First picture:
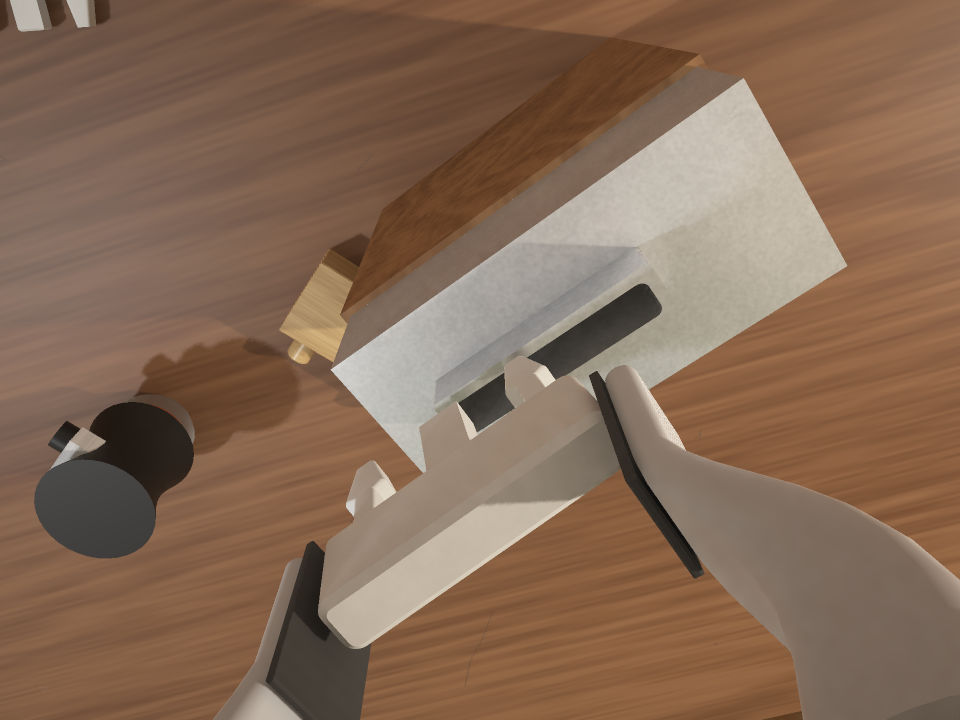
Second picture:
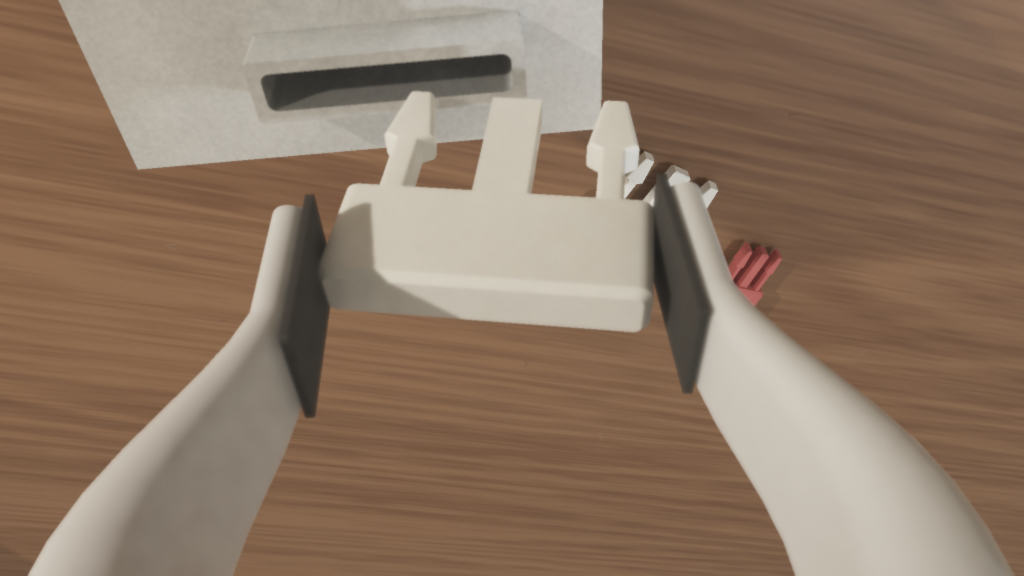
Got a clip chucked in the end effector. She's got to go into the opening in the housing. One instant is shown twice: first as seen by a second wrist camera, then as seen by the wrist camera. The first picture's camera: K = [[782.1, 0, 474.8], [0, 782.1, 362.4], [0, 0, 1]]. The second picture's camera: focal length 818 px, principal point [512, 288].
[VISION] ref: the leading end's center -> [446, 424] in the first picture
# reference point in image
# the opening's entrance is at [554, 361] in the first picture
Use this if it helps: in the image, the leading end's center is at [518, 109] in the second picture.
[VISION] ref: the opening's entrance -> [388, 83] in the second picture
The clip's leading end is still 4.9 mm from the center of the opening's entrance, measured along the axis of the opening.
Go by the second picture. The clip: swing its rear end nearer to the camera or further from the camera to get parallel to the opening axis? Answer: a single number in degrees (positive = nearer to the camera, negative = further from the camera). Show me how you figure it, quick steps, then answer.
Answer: Leading end at [518, 109]
30 mm back along its center line: [489, 260]
If it were straight, that would be at [535, 247]
The difference has a component of 16.1 px further from the camera
At about 6.27 px/mm, that's 16.1 / 6.27 = 2.6 mm
Its rear end leans asin(2.6 / 30) = 5° that way, so its leading end points nearer to the camera
Answer: 5

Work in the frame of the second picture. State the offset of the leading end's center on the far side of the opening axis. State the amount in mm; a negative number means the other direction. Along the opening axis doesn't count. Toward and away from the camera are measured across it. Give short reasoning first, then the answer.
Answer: The second picture: leading end at [518, 109], opening at [388, 83]
The first picture: leading end at [446, 424], opening at [554, 361]
Let g be the gap along the axis, d the offset away from the second picture's camera, and s the offset to the right in the second picture
s ≈ 18.7 mm
In the second picture it looks 1.4 mm out along the axis: 0.51 g + 0.85 d - 0.13 s = 1.4
In the first picture it looks 5.2 mm out along the axis: 0.42 g - 0.87 d + 0.24 s = 5.2
Solving: g = 4.9 mm, d = 1.6 mm
Answer: 1.6

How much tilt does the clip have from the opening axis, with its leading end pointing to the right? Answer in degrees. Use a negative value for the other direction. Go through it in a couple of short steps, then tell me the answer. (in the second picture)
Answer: Leading end at [518, 109]
30 mm back along its center line: [489, 260]
If it were straight, that would be at [535, 247]
The difference has a component of 45.0 px to the left
At about 8.37 px/mm, that's 45.0 / 8.37 = 5.4 mm
Its rear end leans asin(5.4 / 30) = 10° that way, so its leading end points to the right
Answer: 10

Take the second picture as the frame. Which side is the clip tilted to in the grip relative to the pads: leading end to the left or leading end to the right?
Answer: Right

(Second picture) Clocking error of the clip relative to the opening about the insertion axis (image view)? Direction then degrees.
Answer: CW 2 deg

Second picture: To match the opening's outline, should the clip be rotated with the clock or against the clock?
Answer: against

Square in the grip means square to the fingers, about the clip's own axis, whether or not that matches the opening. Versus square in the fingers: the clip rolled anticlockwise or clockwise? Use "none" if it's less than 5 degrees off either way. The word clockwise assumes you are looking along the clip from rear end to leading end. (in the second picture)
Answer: none
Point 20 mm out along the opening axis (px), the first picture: [570, 423]
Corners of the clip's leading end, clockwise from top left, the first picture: [354, 471], [521, 353], [537, 377], [372, 493]
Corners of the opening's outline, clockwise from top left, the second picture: [258, 75], [511, 53], [513, 90], [269, 112]
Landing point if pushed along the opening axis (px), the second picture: [515, 91]
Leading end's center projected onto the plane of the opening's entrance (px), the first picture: [446, 409]
